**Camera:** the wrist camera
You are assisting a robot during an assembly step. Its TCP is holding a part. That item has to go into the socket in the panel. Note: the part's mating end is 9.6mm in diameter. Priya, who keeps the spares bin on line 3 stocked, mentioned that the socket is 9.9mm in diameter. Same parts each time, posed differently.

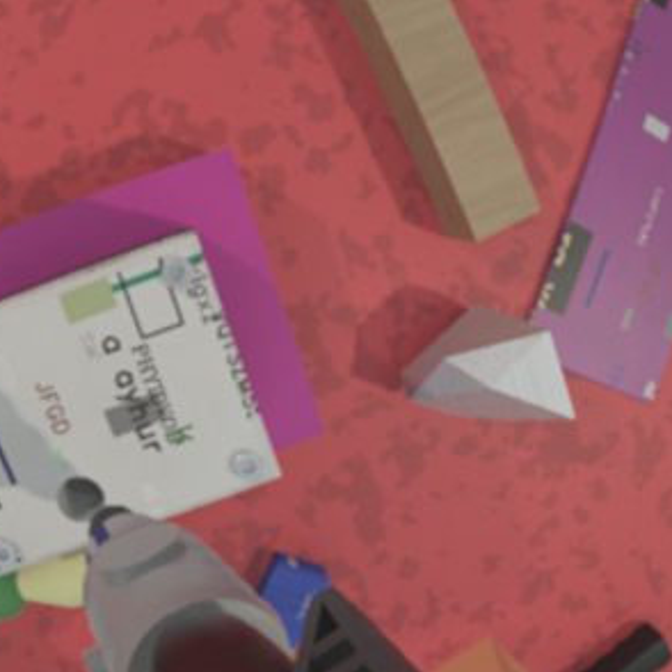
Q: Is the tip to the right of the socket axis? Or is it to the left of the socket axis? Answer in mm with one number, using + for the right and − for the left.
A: +7.4
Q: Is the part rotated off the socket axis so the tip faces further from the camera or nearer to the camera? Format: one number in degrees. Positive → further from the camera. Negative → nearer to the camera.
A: +12
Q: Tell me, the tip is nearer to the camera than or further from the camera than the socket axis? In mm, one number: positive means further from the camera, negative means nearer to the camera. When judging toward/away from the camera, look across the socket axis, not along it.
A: -3.2
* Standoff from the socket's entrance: 17.4 mm

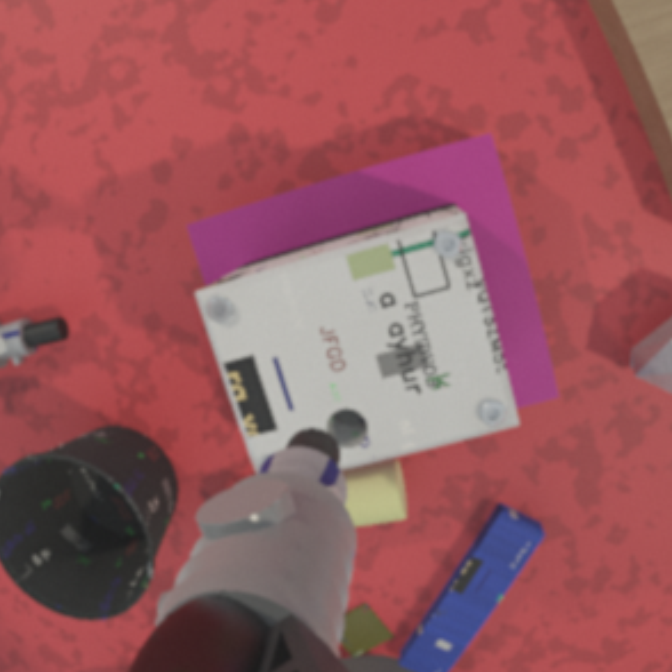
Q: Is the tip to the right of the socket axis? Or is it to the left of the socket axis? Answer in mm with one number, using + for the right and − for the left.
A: -4.8
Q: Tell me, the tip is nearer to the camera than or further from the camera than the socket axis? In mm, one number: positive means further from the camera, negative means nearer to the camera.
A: -10.1
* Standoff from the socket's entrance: 45.1 mm

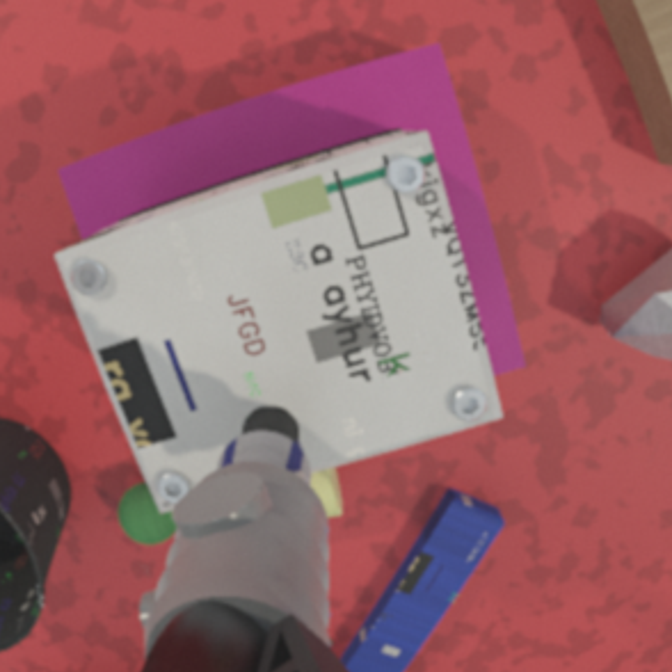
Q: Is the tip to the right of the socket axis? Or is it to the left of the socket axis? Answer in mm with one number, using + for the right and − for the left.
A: 0.0
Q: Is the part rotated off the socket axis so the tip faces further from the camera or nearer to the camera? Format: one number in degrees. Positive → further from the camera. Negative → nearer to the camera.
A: 0
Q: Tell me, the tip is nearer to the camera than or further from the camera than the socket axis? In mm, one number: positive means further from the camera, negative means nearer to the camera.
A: 0.0
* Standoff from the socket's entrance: 0.2 mm

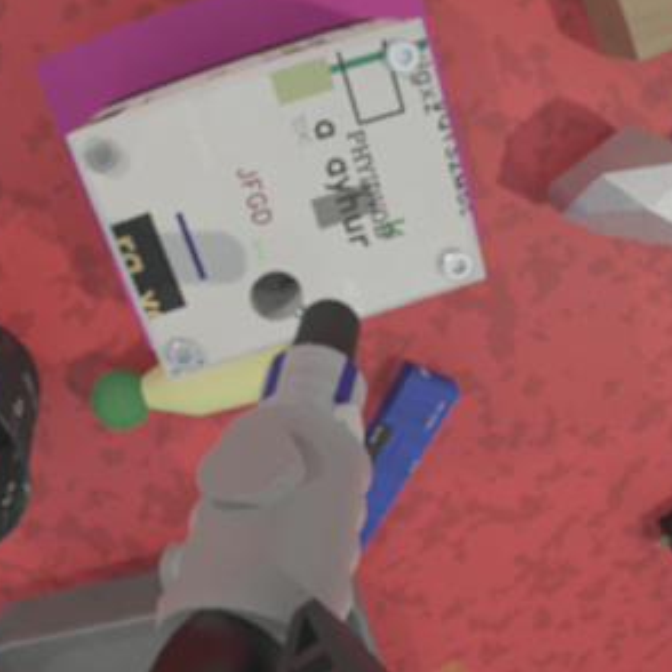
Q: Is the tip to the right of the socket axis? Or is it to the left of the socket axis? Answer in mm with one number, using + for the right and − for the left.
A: +7.8
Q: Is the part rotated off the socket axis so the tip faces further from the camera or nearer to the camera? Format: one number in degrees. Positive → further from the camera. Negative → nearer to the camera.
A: -7
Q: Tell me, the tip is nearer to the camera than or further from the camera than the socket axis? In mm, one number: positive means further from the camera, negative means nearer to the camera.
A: -1.3
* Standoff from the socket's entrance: 20.9 mm

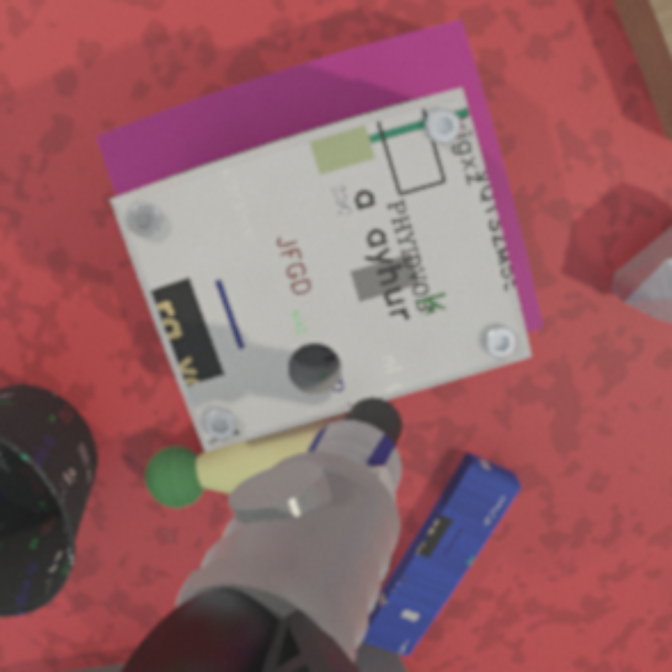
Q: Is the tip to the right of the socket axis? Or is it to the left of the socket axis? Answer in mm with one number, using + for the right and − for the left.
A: +9.8
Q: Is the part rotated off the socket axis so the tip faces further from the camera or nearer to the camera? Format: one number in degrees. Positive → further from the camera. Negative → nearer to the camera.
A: 0
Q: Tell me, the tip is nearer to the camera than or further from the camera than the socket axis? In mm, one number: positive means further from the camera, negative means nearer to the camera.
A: +6.0
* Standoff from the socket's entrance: 13.0 mm

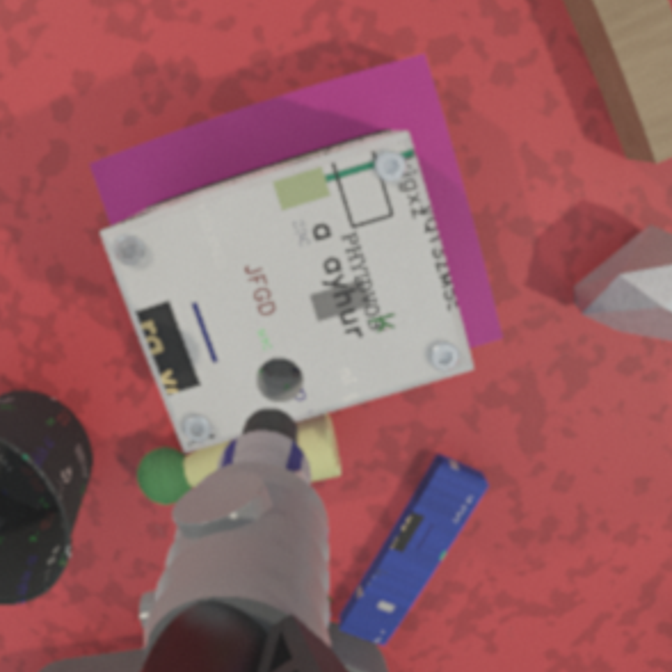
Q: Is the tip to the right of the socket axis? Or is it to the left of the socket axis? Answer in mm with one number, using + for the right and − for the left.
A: 0.0
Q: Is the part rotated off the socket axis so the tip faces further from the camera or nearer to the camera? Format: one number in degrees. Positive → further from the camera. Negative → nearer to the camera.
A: 0
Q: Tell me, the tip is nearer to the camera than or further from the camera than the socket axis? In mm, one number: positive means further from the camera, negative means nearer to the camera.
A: 0.0
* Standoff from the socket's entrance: 27.1 mm

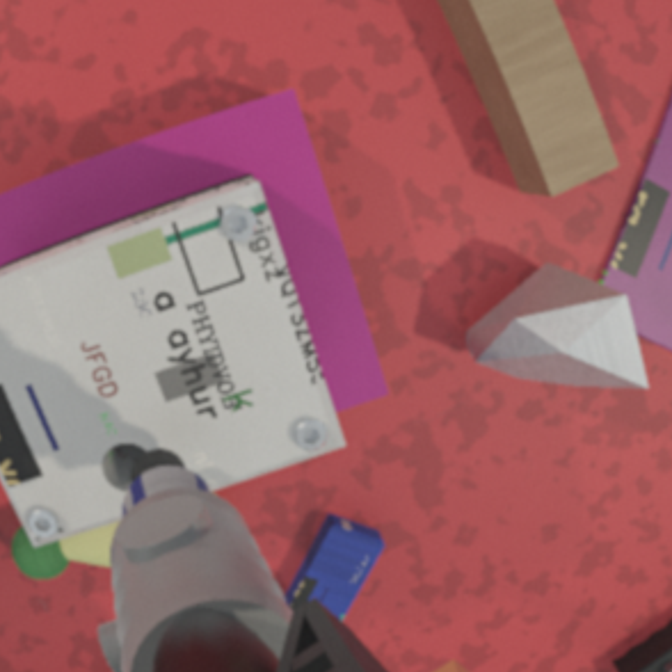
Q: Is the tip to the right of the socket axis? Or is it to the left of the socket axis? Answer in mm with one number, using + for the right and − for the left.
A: +5.6
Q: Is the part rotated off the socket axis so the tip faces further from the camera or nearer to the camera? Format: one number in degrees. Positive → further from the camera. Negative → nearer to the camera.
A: +6
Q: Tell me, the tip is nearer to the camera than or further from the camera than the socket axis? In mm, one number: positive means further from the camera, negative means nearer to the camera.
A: -3.6
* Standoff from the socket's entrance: 7.1 mm

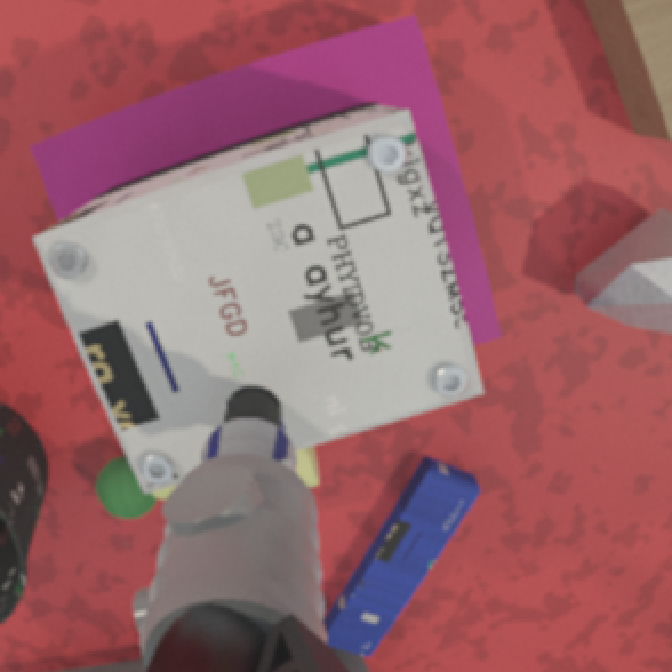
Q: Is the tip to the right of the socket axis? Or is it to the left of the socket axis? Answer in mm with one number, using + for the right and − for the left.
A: 0.0
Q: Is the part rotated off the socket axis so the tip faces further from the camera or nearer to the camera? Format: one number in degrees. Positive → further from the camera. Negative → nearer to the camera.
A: 0
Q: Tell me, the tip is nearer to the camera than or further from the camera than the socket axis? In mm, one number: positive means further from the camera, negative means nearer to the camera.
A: 0.0
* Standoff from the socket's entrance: 1.7 mm
